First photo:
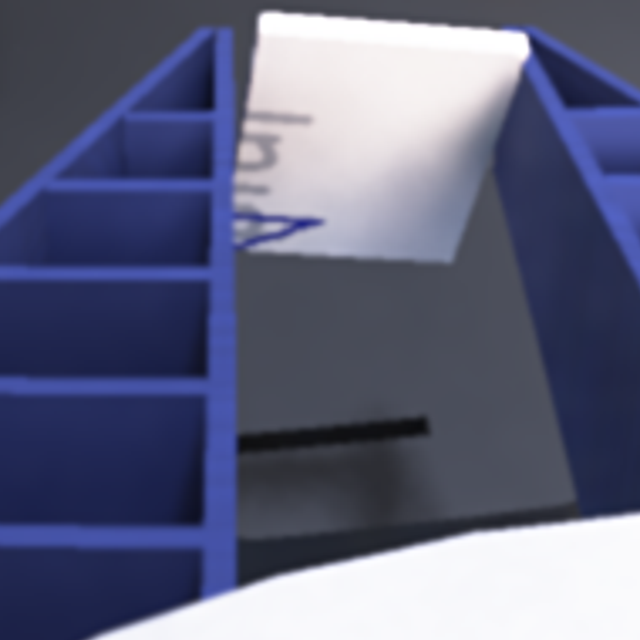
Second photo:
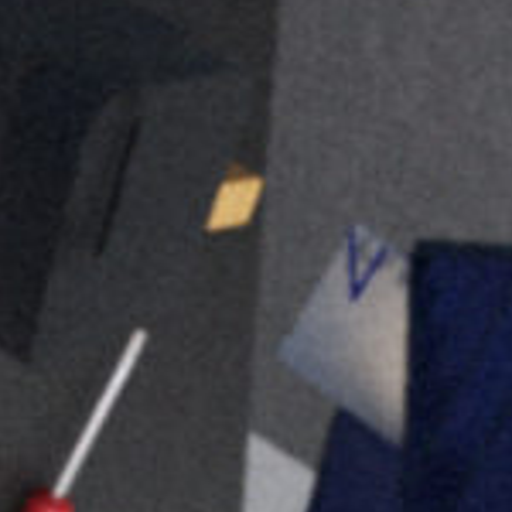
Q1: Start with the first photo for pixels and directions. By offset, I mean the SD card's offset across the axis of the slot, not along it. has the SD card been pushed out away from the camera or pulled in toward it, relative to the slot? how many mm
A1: pushed out away from the camera, 1.1 mm
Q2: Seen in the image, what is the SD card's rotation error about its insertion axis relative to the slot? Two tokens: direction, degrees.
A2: clockwise 5
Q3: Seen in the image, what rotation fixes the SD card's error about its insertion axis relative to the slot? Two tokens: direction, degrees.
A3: anticlockwise 5
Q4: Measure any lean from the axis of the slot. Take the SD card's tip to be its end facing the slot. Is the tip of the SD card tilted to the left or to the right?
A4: The tip is tilted to the left.
